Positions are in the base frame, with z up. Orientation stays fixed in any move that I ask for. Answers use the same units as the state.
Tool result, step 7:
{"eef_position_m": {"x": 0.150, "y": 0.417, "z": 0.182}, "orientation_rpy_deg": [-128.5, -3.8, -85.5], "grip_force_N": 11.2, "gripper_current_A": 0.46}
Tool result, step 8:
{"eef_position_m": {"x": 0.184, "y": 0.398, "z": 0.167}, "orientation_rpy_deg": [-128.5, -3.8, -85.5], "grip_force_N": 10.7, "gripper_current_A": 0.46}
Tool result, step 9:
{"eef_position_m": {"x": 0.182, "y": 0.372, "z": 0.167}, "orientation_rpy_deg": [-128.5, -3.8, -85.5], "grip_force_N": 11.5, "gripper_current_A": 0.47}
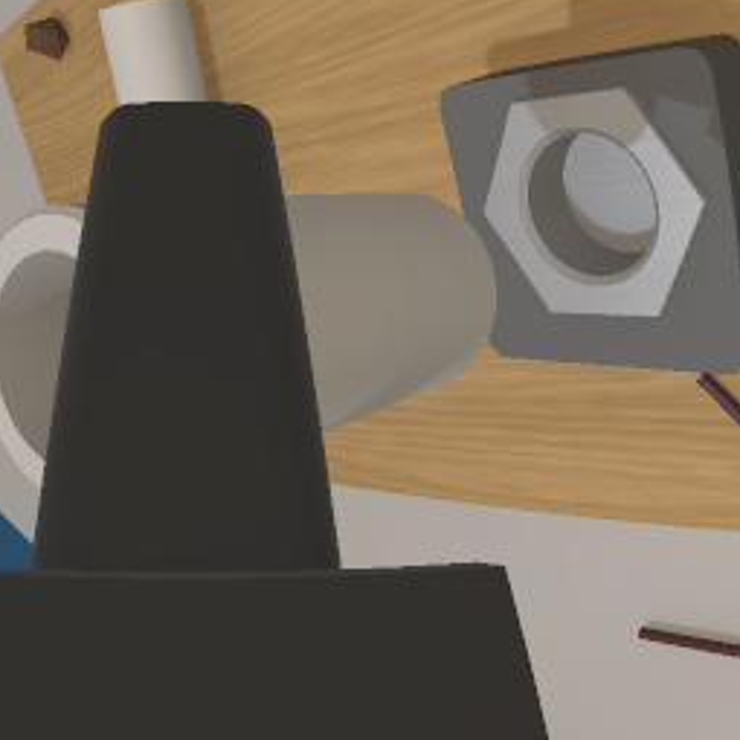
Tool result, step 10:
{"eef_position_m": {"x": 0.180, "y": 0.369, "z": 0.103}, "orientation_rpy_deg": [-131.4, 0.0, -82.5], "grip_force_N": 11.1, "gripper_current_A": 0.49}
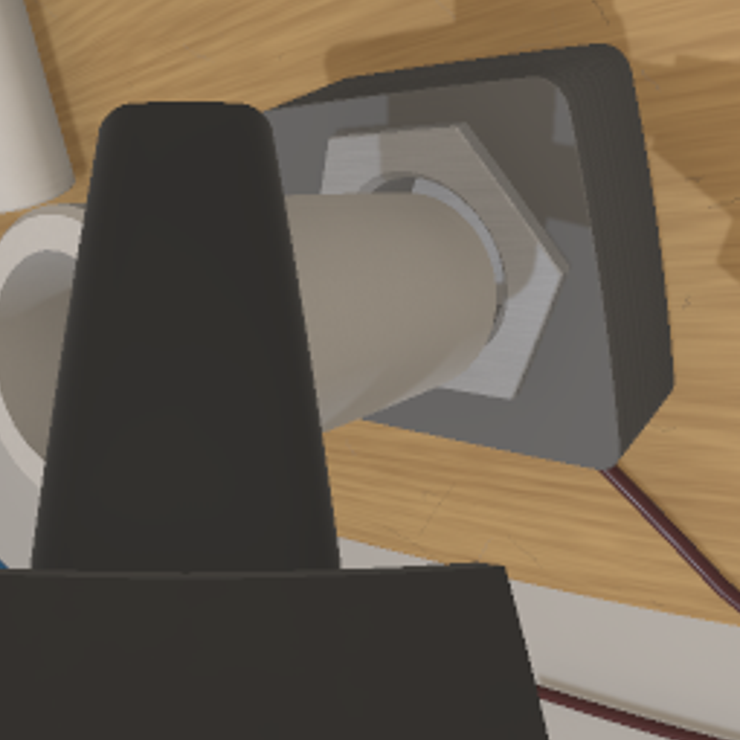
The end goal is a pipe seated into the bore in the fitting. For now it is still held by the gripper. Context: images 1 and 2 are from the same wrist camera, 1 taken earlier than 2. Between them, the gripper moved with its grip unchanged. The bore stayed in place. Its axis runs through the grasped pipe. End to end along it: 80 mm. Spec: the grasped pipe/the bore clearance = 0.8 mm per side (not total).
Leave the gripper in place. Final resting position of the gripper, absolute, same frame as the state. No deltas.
{"x": 0.180, "y": 0.369, "z": 0.103}
